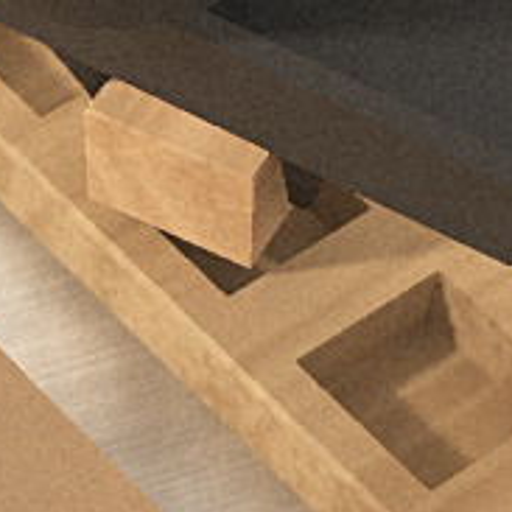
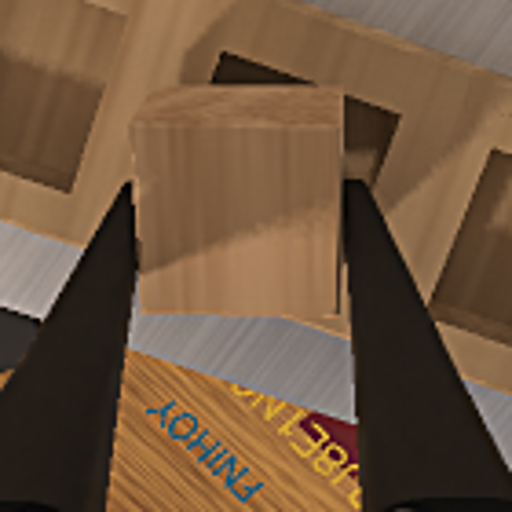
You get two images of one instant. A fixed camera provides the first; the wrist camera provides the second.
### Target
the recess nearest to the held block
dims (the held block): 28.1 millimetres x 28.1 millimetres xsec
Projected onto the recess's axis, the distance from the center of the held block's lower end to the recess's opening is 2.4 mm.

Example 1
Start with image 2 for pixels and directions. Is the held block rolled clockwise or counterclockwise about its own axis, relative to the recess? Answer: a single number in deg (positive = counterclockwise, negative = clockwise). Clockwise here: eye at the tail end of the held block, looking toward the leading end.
20
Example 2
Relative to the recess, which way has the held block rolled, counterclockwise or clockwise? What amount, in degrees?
20 deg counterclockwise
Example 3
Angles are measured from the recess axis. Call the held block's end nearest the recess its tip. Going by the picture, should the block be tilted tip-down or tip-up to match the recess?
tip-down
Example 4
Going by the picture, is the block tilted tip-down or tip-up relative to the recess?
tip-up
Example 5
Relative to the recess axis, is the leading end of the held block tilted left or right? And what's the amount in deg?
4 deg right
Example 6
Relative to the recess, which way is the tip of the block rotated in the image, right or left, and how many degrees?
Right, 4 degrees
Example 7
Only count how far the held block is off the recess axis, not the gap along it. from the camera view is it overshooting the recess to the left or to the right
to the left
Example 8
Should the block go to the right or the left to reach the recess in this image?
The right
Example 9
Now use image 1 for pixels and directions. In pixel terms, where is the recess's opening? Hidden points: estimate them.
(236, 192)
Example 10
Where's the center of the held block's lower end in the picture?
(213, 169)
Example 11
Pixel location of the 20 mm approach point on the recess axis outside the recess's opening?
(253, 102)
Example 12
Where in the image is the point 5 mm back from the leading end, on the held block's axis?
(214, 148)
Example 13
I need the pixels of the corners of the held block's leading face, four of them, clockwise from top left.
(180, 76), (333, 141), (248, 266), (93, 197)
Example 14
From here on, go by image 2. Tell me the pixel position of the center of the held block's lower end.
(251, 174)
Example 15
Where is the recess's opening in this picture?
(280, 171)
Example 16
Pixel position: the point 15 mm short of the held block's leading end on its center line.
(241, 207)
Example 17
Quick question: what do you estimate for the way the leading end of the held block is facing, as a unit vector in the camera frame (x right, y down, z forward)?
[0.06, -0.32, 0.94]
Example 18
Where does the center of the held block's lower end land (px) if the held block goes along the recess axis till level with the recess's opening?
(251, 170)
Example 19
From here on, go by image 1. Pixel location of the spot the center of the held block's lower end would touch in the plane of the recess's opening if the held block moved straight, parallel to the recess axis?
(211, 180)
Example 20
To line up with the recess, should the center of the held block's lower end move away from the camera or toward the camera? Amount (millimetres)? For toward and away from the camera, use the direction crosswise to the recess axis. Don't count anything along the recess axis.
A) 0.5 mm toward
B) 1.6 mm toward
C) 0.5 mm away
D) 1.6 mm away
B
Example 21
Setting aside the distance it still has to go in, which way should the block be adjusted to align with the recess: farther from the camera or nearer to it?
Nearer
